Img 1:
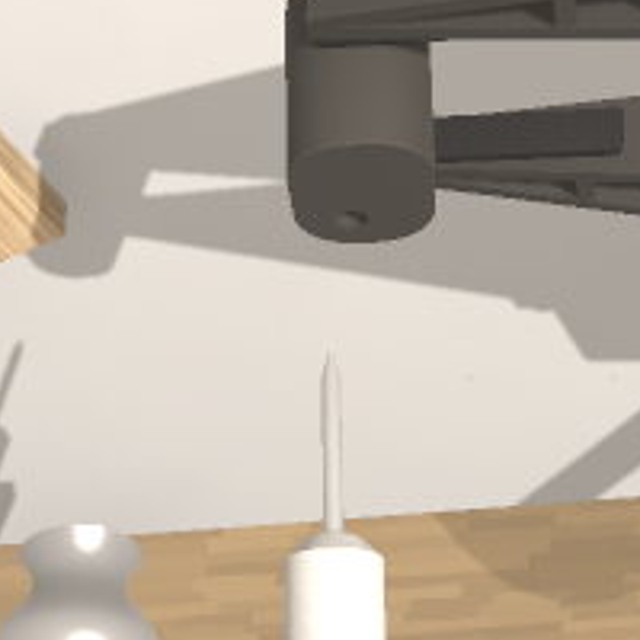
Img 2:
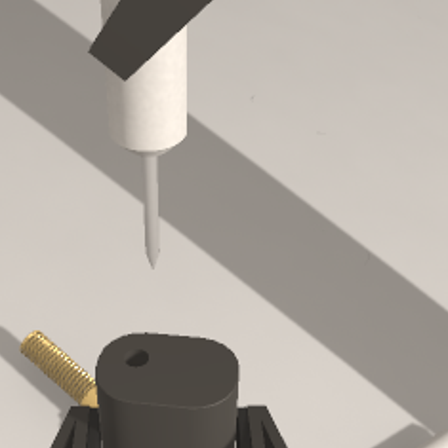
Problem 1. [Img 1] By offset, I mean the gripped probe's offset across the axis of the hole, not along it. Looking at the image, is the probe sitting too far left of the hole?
Yes
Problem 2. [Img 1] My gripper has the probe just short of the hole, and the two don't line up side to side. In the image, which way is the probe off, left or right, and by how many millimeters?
Left, 2 mm
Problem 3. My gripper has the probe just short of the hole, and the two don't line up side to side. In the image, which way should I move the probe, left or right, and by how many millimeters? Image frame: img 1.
Right, 2 mm
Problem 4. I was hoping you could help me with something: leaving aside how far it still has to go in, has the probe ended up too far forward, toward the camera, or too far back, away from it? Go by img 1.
forward
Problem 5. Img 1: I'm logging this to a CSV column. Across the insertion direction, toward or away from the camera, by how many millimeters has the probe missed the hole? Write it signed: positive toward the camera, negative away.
3
